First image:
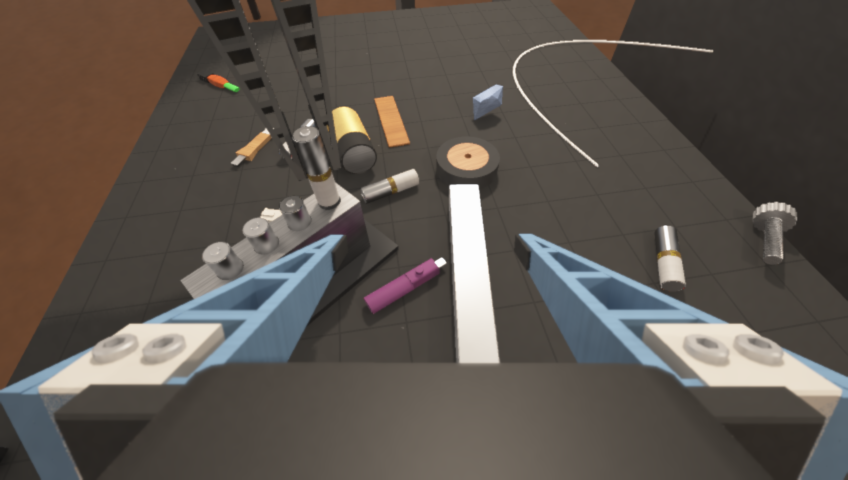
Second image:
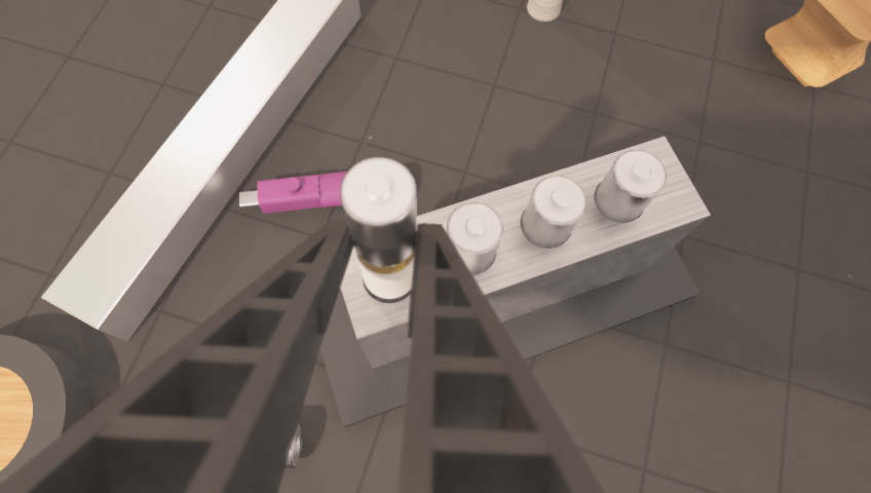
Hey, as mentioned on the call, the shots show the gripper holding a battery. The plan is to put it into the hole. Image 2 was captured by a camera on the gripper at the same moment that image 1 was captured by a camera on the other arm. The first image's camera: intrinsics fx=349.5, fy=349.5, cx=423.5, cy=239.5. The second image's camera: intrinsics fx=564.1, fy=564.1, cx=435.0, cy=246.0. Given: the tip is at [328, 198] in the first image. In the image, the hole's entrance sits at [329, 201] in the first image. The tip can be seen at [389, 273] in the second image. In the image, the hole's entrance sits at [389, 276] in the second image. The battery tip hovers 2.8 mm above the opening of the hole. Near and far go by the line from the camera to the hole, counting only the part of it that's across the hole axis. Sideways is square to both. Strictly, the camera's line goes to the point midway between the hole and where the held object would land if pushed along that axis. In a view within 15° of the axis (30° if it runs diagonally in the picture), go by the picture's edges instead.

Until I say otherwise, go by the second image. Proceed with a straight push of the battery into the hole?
Yes. It's lined up and straight, so guide it straight in.

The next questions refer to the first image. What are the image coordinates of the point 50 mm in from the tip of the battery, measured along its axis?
[305, 133]

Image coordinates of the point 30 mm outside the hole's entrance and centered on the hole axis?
[317, 166]

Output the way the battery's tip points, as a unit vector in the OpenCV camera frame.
[0.02, 0.60, 0.80]

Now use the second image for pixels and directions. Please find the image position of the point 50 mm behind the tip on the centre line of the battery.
[378, 189]

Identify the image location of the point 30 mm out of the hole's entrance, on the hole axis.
[383, 235]

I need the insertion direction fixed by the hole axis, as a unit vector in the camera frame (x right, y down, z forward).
[-0.03, 0.36, 0.93]

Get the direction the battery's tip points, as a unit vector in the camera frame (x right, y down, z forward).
[-0.03, 0.36, 0.93]

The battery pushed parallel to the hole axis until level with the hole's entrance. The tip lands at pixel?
[390, 276]

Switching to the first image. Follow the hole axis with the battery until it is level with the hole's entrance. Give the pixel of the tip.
[329, 201]

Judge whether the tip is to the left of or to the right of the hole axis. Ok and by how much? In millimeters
0 mm

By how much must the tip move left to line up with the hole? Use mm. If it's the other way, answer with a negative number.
0
